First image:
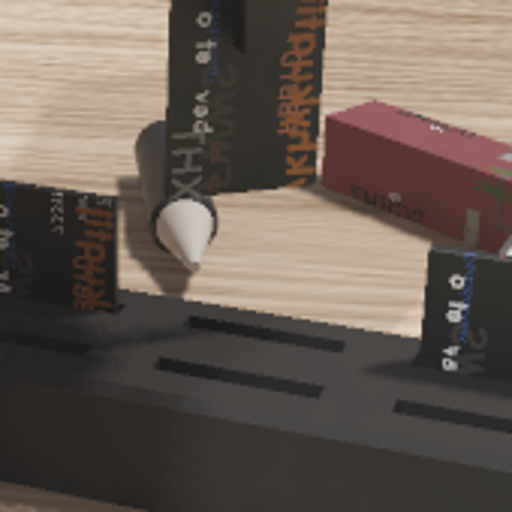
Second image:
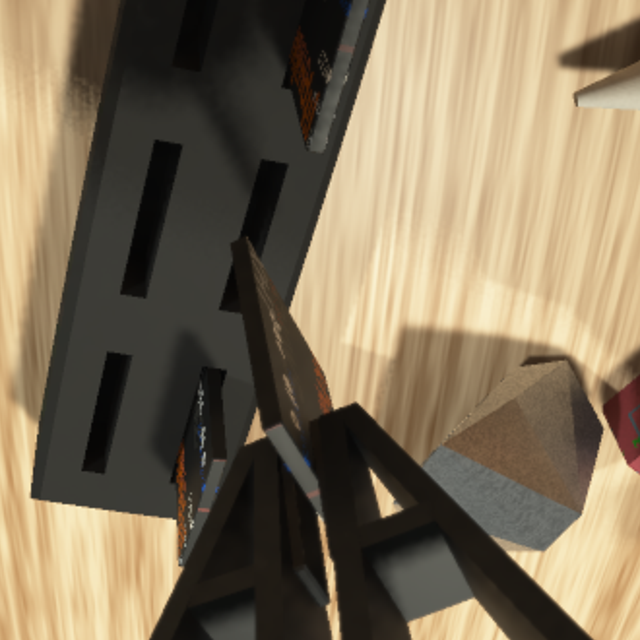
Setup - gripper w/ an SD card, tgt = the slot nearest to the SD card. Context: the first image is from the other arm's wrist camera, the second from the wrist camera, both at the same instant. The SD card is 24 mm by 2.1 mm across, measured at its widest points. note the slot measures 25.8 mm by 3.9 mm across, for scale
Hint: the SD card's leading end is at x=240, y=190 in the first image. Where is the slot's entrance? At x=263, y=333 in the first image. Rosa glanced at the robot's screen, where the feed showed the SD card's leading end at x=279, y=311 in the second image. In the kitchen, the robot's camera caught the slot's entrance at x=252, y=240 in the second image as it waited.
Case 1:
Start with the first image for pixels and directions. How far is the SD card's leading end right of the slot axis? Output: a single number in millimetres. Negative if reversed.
-4.5

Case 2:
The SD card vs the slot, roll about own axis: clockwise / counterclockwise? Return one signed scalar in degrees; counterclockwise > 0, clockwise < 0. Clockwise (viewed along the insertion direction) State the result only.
39

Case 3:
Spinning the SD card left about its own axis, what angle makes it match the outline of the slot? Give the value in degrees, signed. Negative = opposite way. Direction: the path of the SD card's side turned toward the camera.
39

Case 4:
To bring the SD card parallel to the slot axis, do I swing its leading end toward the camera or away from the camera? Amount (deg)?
Away, 2°

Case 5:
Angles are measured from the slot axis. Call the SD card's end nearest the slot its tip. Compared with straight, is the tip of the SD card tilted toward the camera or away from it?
The tip is tilted 2° toward the camera.

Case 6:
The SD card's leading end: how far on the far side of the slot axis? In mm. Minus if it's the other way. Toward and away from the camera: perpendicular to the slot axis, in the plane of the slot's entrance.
1.7

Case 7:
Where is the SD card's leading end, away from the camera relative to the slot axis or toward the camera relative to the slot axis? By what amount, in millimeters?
Away, 1.7 mm

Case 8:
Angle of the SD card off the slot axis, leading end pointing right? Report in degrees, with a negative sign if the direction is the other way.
-1
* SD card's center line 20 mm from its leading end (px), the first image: x=246, y=63
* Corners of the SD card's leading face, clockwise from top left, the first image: x=163, y=195, x=309, y=181, x=315, y=185, x=168, y=200
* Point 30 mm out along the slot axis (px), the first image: x=271, y=155
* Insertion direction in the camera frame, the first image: [-0.02, 0.91, 0.41]
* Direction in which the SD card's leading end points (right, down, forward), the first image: [-0.03, 0.93, 0.37]
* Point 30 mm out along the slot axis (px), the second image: x=270, y=374
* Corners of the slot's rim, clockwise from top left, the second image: x=261, y=158, x=288, y=163, x=244, y=314, x=218, y=310
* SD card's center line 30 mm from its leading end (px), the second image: x=317, y=487
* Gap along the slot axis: 23.4 mm
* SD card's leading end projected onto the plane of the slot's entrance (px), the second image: x=263, y=211
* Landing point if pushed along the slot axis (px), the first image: x=235, y=327
